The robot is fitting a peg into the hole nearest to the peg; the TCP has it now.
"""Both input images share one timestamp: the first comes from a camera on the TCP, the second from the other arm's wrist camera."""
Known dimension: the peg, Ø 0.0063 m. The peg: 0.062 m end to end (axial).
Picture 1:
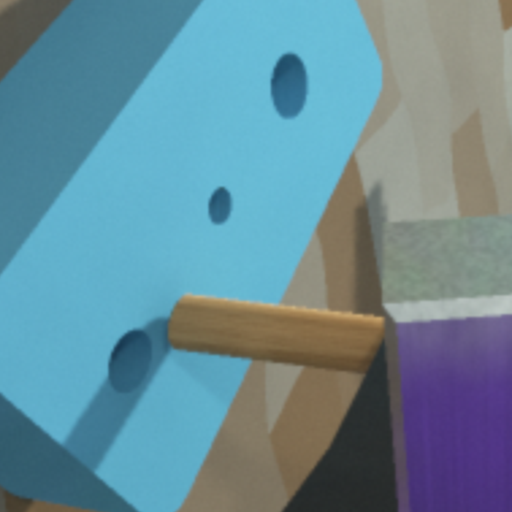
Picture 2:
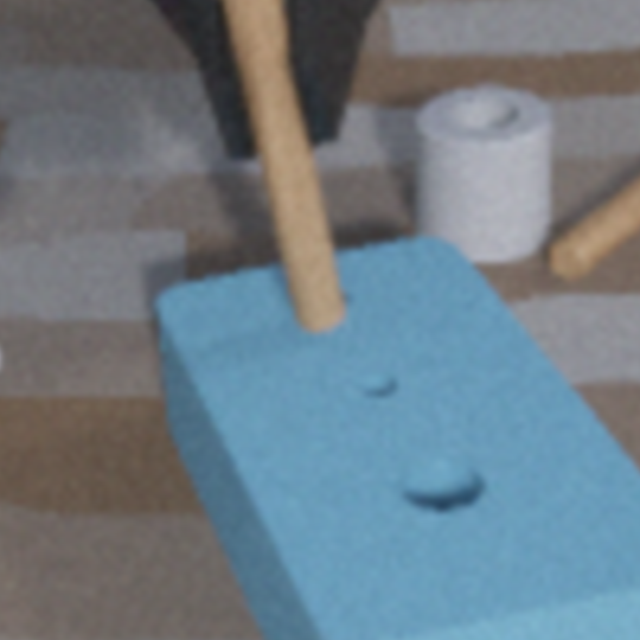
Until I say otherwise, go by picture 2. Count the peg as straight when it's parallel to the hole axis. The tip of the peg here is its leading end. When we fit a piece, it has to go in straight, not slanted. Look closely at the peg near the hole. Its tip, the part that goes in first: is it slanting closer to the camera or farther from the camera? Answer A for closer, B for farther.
B
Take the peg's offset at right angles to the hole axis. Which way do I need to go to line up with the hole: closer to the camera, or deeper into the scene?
Deeper into the scene.
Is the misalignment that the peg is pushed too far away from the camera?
No
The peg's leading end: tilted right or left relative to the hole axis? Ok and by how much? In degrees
Right, 8°
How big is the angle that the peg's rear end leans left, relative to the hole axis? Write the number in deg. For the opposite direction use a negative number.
8
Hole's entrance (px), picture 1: (130, 361)
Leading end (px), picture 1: (180, 321)
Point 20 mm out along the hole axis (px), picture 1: (292, 381)
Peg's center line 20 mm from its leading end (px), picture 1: (348, 342)
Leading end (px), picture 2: (321, 317)
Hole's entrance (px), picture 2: (322, 300)
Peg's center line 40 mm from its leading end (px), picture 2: (261, 44)
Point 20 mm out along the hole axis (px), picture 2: (316, 160)
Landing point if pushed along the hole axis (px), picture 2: (321, 327)
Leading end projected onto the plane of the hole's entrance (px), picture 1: (169, 320)
